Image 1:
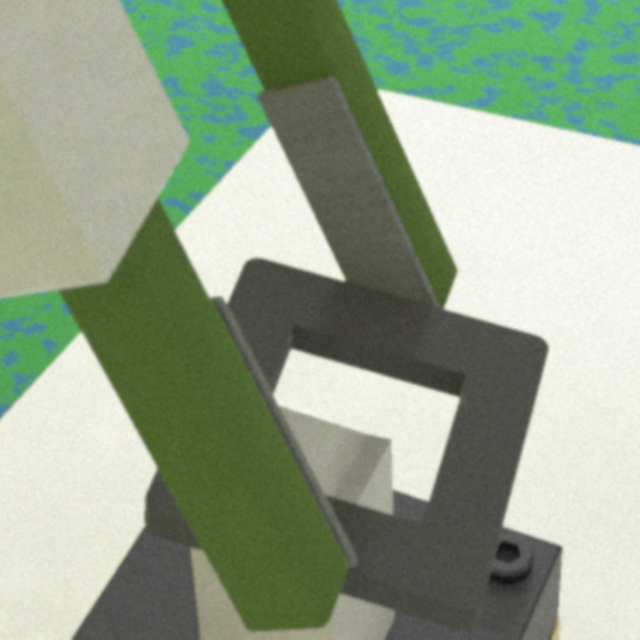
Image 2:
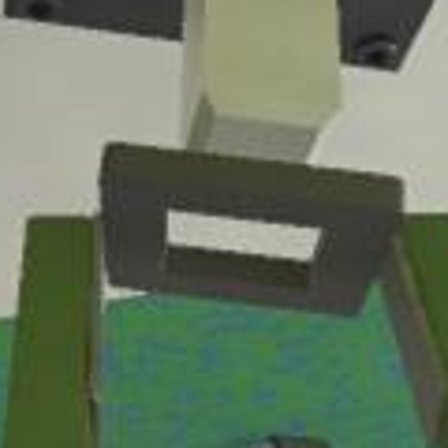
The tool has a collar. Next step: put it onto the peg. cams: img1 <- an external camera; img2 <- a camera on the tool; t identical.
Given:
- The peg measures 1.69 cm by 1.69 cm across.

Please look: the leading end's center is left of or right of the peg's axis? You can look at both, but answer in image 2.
left
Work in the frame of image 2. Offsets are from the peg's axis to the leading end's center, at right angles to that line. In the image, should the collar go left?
No
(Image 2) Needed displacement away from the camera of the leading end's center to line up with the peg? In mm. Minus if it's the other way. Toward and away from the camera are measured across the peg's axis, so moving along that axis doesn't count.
-7
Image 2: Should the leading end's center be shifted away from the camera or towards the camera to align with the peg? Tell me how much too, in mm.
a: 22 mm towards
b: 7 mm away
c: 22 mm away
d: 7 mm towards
d
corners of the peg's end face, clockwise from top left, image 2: (216, 114), (322, 128), (294, 187), (196, 175)
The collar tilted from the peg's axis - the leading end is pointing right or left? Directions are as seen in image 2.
right
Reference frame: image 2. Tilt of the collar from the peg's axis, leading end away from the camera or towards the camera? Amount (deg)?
7.2° towards
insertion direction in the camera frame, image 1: [0.04, 0.80, 0.59]
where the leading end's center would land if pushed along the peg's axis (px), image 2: (244, 185)
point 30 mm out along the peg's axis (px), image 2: (258, 375)
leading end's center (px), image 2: (244, 221)
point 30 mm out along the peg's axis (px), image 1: (277, 254)
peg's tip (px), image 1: (289, 457)
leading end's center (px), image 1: (351, 444)
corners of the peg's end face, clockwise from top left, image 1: (261, 399), (367, 433), (319, 520), (209, 482)
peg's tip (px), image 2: (257, 152)
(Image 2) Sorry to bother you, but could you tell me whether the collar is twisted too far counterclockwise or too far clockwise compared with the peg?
Counterclockwise
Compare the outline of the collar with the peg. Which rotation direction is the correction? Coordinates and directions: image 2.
Clockwise
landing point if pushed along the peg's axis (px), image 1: (352, 478)
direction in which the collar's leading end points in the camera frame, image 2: [0.12, -0.90, 0.42]
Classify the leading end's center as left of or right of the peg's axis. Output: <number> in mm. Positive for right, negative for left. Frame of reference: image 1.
+7
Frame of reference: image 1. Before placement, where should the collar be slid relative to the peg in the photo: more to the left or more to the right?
It should be slid more to the left.
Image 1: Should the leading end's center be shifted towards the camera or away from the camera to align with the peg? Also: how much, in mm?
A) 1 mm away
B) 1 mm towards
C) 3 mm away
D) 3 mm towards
C
